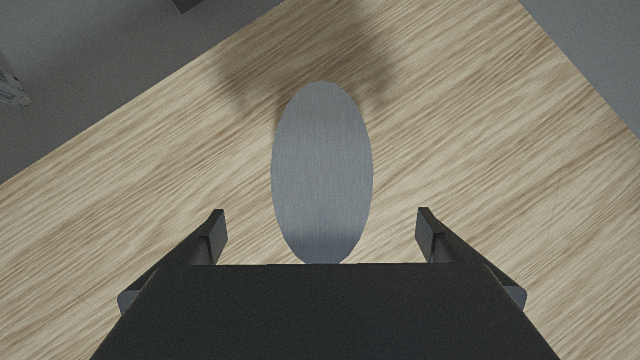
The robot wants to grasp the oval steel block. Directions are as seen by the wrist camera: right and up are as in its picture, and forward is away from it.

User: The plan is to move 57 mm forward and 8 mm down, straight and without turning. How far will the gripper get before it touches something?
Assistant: All the way
